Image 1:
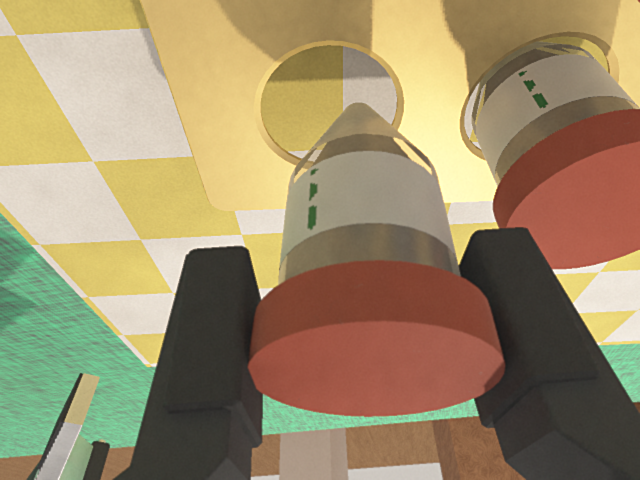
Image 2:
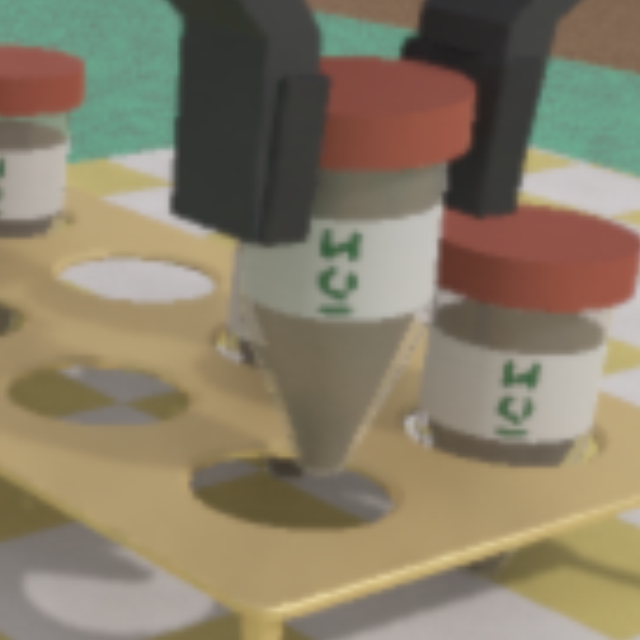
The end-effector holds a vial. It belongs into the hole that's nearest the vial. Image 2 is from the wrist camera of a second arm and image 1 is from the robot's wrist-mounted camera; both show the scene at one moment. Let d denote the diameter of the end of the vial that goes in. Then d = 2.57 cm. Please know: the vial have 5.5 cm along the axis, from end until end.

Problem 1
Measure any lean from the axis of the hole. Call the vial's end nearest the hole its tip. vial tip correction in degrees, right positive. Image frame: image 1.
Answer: -3
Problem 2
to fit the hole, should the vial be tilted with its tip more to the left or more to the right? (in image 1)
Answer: left
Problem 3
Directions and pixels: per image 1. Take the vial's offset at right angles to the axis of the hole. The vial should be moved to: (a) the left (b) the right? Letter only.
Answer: a
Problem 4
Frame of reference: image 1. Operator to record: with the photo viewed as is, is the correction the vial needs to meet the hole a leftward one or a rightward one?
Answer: Leftward
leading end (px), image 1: (358, 115)
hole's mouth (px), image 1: (329, 115)
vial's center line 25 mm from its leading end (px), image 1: (362, 203)
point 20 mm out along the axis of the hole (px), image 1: (334, 180)
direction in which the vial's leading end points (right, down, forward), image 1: [0.02, -0.78, 0.63]
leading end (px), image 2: (320, 466)
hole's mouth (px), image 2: (291, 484)
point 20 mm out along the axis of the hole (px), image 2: (307, 351)
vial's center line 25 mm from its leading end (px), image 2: (334, 302)
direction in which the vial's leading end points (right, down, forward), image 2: [0.01, 0.89, 0.47]
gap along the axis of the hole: 1.3 mm
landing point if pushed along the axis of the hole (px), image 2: (319, 474)
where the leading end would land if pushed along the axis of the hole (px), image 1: (357, 112)
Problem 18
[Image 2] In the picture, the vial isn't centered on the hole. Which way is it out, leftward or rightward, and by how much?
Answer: Rightward, 3.8 mm
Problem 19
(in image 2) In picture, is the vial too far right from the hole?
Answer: Yes
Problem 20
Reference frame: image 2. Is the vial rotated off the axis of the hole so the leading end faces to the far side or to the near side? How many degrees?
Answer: 2° to the far side
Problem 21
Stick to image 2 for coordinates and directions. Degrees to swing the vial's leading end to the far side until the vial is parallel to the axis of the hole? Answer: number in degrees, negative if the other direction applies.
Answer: -2
